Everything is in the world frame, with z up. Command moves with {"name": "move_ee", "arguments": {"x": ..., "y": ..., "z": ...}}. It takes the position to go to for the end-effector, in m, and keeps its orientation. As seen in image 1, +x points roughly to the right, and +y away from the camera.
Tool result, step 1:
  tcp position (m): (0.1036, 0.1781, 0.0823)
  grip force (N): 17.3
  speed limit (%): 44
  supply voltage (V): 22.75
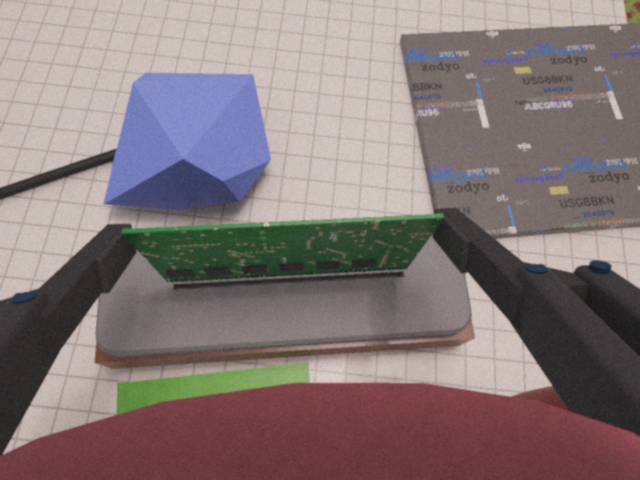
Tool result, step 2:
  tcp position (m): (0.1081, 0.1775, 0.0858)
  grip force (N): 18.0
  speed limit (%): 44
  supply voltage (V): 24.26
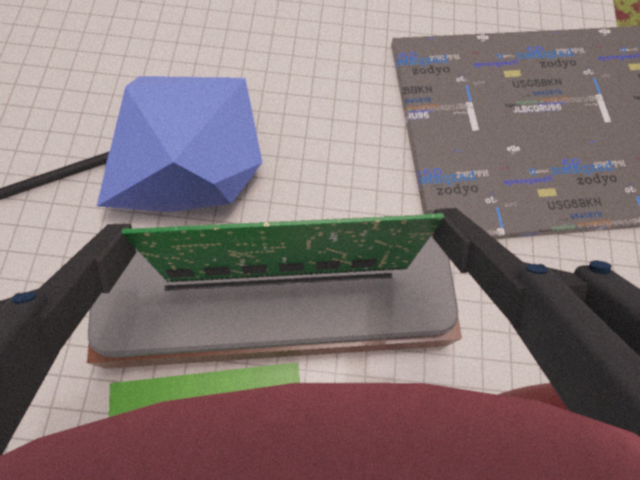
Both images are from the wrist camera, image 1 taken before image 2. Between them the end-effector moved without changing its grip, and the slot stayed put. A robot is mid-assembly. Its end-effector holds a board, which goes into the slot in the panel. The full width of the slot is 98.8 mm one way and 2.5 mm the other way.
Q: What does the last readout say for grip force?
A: 18.0 N
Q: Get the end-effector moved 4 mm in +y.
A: {"name": "move_ee", "arguments": {"x": 0.1081, "y": 0.1815, "z": 0.0858}}
